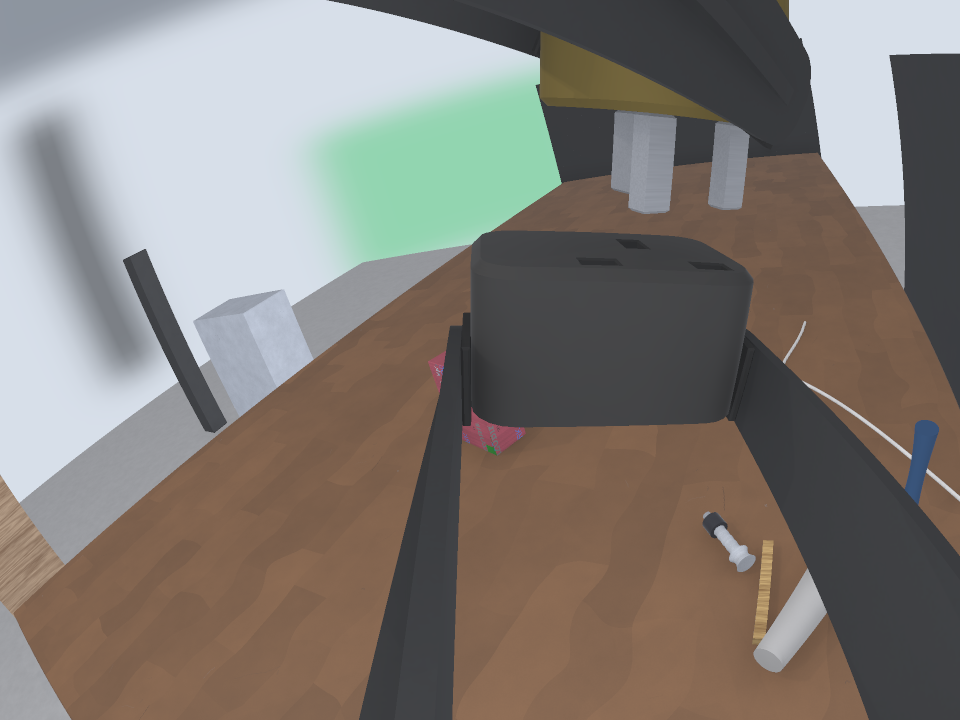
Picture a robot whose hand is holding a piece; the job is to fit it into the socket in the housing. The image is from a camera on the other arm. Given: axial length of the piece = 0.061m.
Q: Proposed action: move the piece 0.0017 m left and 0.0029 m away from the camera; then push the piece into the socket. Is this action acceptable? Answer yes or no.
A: No. That move goes the wrong way. Swing the piece's tail end 3 deg away from the camera, pivoting on its leading end. Turn it 27 deg clockwise, as seen from its tail end. Shift the piece 0.0017 m left and 0.0029 m toward the camera. Then slide it straight in.
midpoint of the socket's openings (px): (642, 251)
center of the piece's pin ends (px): (654, 199)
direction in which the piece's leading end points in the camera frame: [0.00, 0.89, 0.46]
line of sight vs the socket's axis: 78 deg
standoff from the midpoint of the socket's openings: 0.0104 m
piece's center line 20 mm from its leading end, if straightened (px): (659, 100)
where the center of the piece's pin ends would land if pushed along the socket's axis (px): (650, 249)
